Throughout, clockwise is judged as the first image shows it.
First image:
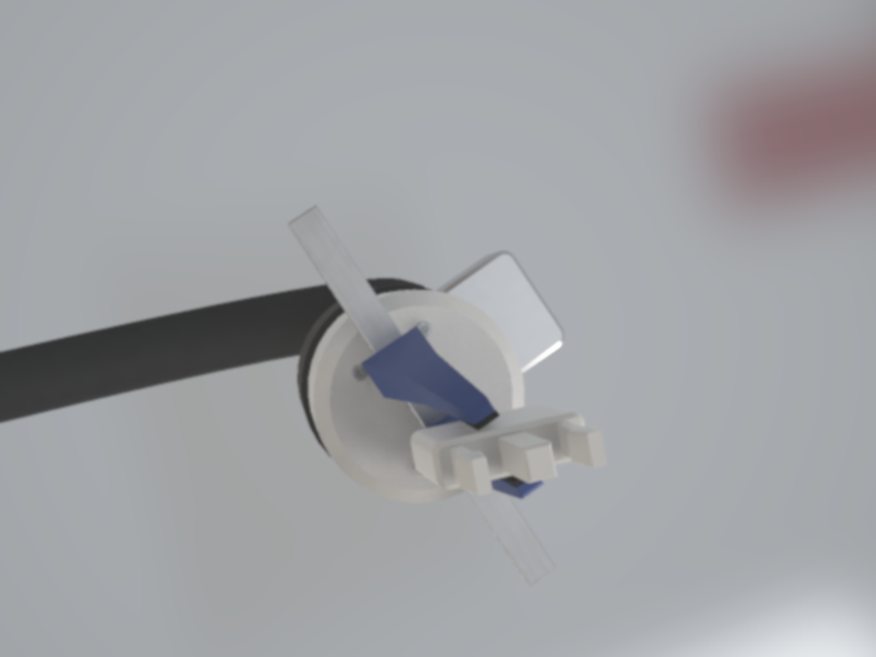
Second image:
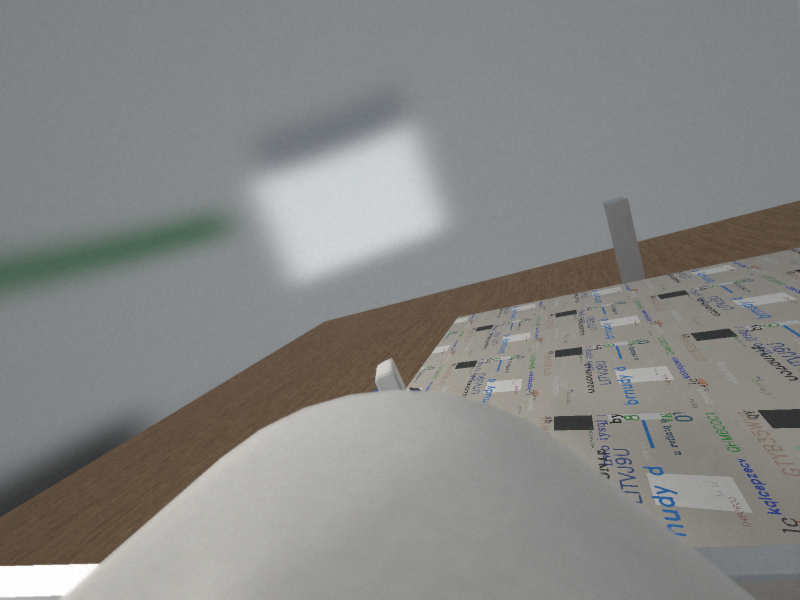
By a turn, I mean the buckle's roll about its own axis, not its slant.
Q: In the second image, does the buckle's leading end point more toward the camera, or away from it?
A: away
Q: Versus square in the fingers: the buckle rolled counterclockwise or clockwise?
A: clockwise
